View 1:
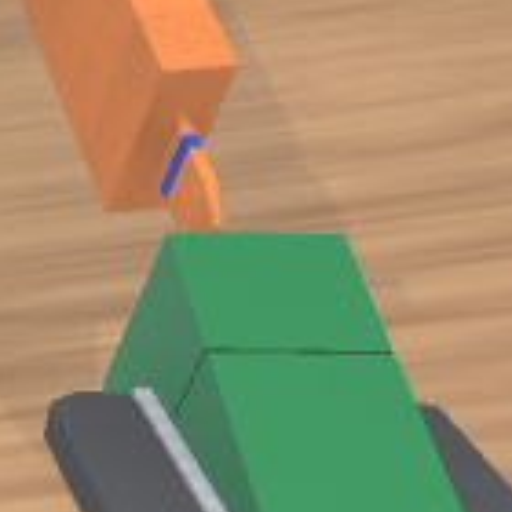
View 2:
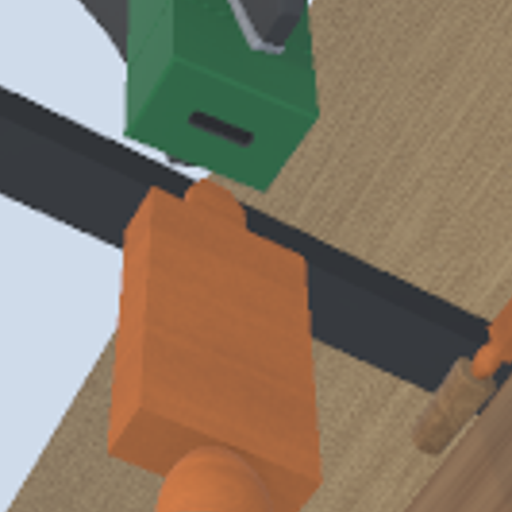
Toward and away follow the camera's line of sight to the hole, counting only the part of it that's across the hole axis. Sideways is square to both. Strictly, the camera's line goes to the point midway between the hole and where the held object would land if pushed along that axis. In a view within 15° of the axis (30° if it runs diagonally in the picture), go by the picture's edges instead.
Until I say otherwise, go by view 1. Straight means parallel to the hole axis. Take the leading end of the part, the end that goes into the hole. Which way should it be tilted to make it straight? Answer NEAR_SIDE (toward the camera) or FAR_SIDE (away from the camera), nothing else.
NEAR_SIDE

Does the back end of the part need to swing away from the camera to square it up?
Yes

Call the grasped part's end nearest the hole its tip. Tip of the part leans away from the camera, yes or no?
Yes

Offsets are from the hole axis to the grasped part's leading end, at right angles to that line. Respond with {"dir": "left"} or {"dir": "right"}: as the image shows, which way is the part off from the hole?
{"dir": "right"}

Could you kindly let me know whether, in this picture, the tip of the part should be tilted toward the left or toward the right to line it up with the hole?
The tip should be tilted toward the left.

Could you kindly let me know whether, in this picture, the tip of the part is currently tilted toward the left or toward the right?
The tip is tilted toward the right.

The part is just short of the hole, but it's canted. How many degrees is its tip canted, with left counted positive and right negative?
-3°
